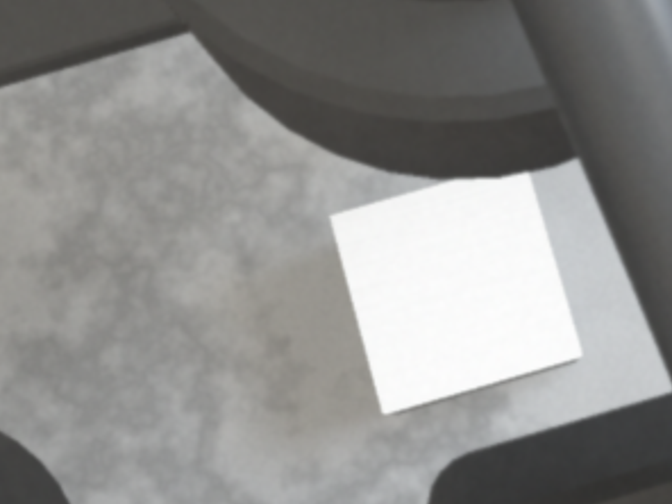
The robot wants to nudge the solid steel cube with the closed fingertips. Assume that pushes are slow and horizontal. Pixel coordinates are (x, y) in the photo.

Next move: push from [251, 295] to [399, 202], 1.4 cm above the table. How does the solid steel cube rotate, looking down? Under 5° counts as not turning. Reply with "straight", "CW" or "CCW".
CW
